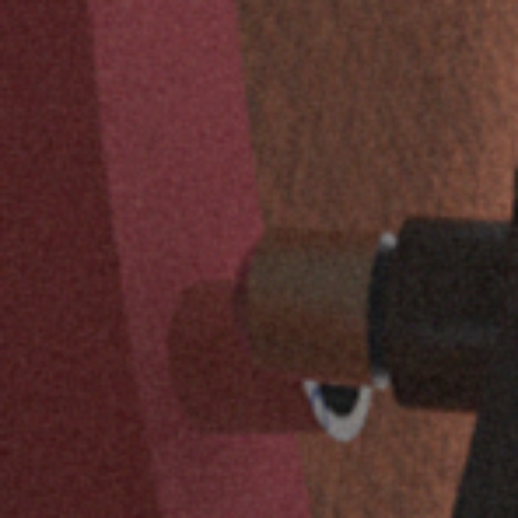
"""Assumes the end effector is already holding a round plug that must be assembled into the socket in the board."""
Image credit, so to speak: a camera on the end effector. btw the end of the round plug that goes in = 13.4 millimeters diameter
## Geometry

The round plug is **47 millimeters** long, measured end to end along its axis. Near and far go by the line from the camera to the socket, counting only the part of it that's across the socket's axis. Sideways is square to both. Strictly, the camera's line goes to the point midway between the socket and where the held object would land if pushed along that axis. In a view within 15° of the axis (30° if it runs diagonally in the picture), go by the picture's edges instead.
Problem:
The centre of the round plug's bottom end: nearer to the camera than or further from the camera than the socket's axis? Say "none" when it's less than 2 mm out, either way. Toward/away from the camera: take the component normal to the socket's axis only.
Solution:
nearer
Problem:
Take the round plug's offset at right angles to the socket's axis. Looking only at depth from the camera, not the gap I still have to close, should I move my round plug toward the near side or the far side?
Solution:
Toward the far side.
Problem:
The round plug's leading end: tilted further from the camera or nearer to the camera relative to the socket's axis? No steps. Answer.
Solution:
nearer
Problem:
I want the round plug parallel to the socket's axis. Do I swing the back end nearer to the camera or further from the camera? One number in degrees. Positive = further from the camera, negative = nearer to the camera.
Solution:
-7
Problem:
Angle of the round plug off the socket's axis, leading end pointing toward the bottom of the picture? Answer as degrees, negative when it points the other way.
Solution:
-9
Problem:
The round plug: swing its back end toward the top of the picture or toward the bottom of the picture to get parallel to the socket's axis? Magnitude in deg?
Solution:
up, 9 deg
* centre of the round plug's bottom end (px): (251, 299)
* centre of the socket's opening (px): (337, 352)
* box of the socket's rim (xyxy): [309, 285, 363, 418]
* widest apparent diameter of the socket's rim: 134 px
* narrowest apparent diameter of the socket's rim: 52 px
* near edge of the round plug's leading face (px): (232, 299)
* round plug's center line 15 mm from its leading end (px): (420, 313)
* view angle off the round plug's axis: 70 deg
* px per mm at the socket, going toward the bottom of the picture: 9.7
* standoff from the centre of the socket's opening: 1 mm
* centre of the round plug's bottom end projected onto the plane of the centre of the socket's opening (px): (240, 299)
